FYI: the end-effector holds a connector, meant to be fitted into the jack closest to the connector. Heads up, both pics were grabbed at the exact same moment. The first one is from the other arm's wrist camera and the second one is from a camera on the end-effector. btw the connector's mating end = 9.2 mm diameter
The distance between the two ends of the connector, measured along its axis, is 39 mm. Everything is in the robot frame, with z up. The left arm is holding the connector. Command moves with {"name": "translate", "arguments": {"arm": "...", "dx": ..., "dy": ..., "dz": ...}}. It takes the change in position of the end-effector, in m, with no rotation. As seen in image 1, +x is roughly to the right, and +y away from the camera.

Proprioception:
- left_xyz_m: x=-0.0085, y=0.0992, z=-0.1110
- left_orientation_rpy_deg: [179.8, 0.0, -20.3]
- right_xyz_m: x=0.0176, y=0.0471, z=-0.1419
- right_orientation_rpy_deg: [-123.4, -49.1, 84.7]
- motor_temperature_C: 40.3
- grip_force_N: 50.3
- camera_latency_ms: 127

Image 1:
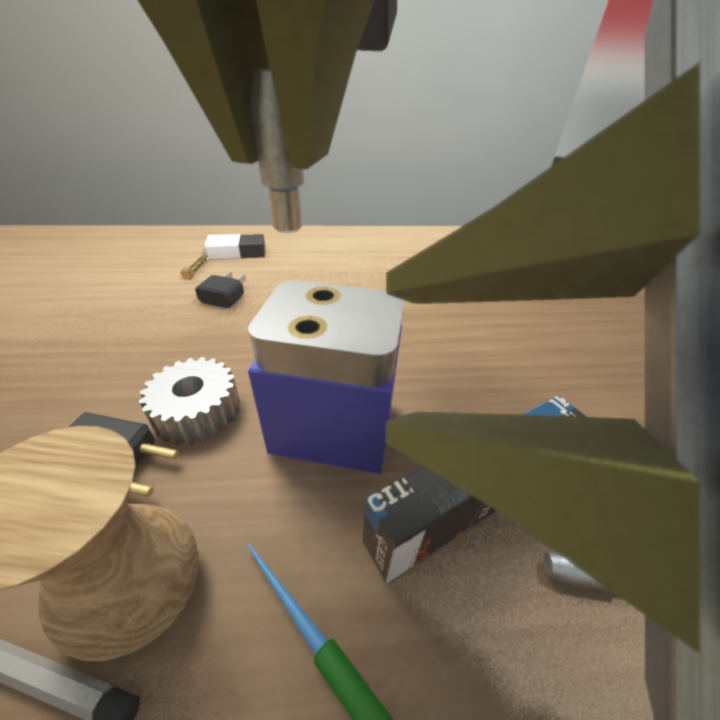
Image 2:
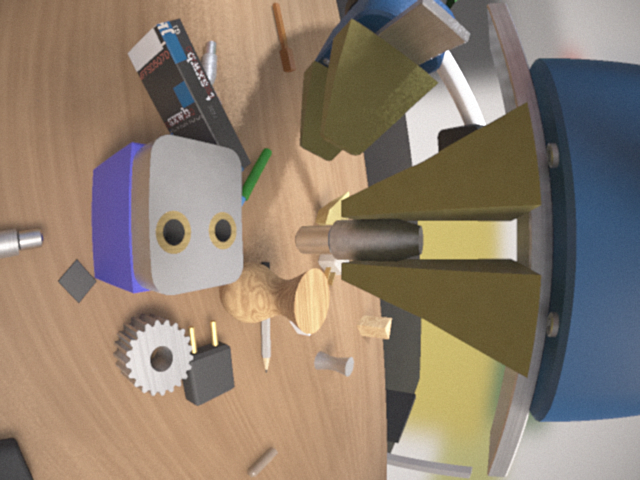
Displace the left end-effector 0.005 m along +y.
{"name": "translate", "arguments": {"arm": "left", "dx": 0.0000, "dy": 0.0050, "dz": 0.0000}}

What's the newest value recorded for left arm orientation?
[179.8, 0.0, -20.3]

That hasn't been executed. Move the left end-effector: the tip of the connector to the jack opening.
{"name": "translate", "arguments": {"arm": "left", "dx": 0.0038, "dy": -0.0005, "dz": -0.0375}}
